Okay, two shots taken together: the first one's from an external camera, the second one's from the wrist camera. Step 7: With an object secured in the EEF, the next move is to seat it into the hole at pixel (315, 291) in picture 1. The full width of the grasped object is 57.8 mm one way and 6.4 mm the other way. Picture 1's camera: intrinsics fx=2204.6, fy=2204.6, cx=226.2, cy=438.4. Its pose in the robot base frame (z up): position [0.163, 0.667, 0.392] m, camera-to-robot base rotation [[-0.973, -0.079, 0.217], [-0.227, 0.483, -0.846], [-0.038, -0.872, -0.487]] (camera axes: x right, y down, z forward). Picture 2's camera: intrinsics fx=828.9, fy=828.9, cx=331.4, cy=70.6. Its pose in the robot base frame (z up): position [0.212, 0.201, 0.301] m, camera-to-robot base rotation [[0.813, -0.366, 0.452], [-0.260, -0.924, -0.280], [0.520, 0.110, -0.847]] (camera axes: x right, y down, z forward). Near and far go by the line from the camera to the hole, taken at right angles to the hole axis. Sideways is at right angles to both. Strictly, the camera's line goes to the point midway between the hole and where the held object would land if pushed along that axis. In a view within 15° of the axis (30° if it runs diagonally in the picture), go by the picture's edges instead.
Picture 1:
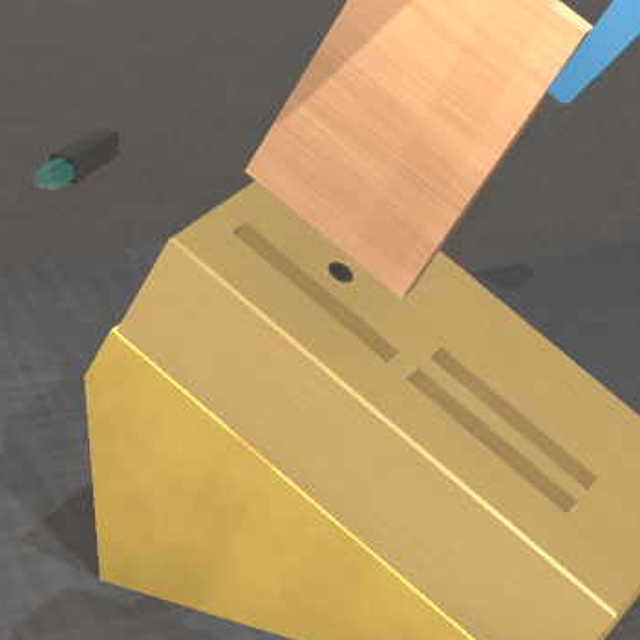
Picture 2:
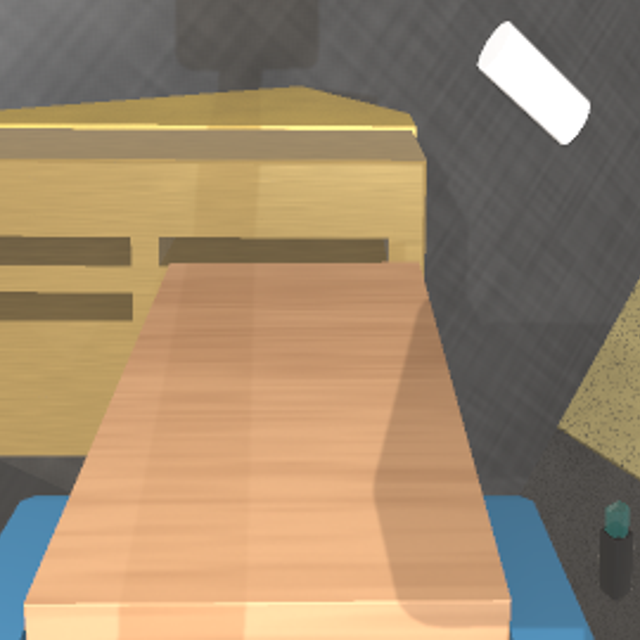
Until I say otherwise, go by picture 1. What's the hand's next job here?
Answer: Swing the object's back end 4 deg toward the camera, pivoting on its leading end. Shift the object 6.5 mm right. Then guide it straight in.
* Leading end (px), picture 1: [327, 231]
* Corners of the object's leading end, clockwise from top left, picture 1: [244, 172], [255, 165], [410, 292], [400, 299]
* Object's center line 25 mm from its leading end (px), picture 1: [369, 166]
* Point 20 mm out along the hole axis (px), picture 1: [346, 244]
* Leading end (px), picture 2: [294, 275]
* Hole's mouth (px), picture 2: [273, 252]
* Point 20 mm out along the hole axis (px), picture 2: [267, 281]
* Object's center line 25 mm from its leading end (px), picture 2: [290, 328]
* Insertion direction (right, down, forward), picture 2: [0.00, -0.12, 0.99]
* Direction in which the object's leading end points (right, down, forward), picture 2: [-0.01, -0.19, 0.98]
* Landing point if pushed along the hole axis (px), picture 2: [298, 246]
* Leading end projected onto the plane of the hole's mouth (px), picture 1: [296, 279]
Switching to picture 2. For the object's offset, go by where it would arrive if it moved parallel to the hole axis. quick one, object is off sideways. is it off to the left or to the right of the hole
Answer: to the right
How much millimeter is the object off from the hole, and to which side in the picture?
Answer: 6.0 mm to the right
